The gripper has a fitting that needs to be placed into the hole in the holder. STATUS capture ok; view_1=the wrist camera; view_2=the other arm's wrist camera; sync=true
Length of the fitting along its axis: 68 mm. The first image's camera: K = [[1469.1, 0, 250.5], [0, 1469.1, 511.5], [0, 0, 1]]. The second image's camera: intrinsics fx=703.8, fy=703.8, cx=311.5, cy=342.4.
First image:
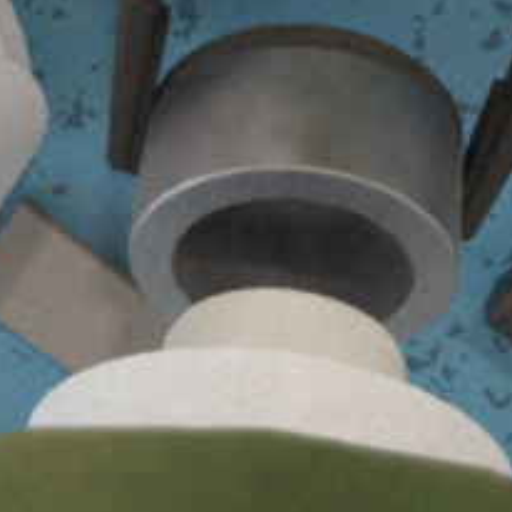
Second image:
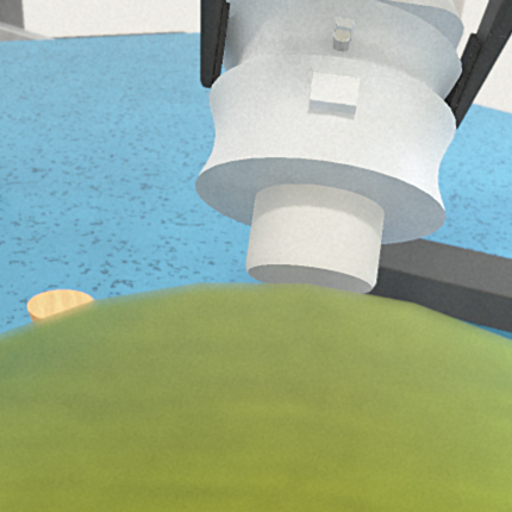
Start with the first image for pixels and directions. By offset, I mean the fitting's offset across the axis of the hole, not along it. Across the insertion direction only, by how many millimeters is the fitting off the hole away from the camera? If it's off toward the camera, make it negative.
-2 mm
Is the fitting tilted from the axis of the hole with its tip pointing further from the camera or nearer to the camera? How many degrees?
0°
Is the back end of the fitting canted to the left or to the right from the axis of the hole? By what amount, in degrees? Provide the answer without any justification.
left, 2°
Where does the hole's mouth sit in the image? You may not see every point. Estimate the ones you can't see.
(292, 274)
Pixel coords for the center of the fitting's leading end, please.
(285, 355)
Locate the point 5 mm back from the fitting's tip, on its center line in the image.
(280, 390)
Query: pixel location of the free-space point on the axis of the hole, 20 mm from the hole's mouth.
(280, 409)
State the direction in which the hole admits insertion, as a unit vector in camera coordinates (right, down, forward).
[0.09, -0.90, 0.43]
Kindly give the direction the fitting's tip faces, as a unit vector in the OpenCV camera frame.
[0.12, -0.89, 0.43]
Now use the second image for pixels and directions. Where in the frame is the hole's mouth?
(302, 341)
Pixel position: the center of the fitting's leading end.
(309, 281)
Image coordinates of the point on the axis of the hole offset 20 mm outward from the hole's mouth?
(310, 256)
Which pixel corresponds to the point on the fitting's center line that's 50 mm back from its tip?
(337, 76)
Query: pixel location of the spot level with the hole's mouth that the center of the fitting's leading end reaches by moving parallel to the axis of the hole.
(304, 340)
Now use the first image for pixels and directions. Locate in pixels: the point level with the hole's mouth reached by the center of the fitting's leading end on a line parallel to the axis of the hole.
(293, 264)
